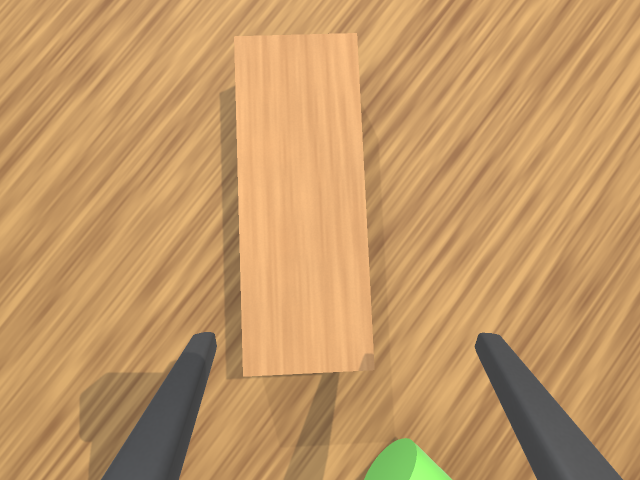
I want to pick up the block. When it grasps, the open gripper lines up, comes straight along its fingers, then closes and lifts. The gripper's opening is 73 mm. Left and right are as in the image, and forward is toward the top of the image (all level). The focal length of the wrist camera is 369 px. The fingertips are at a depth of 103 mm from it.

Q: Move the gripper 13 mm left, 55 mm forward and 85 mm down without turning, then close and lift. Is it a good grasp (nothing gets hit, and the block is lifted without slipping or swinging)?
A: Yes
